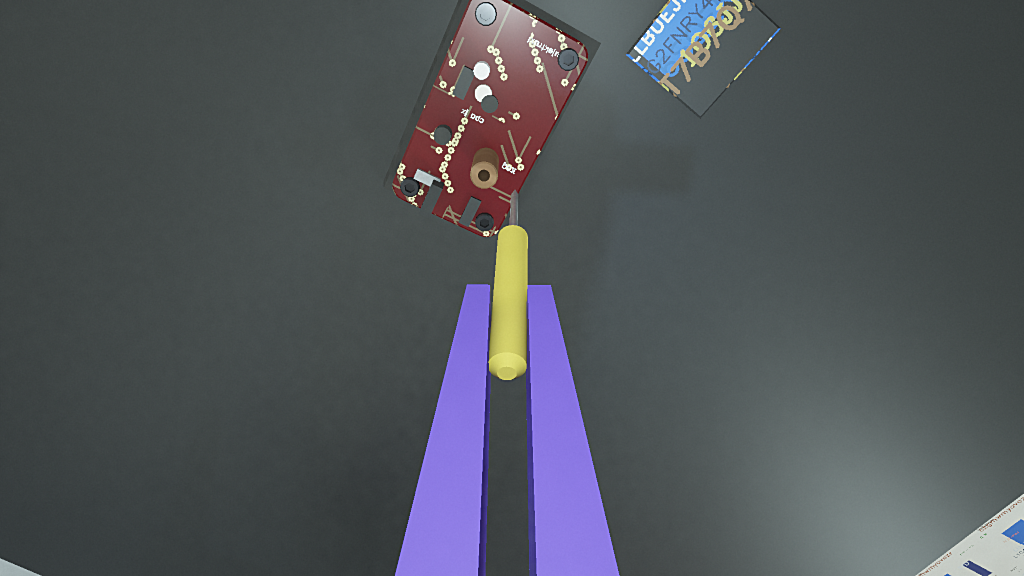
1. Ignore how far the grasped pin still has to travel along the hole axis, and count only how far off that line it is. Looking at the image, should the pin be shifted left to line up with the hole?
Yes
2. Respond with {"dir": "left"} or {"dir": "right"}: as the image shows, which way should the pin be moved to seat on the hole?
{"dir": "left"}
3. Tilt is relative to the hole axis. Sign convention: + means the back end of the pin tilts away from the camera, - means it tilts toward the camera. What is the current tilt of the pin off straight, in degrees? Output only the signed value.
+12
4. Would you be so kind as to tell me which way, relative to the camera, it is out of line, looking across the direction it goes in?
Away from the camera
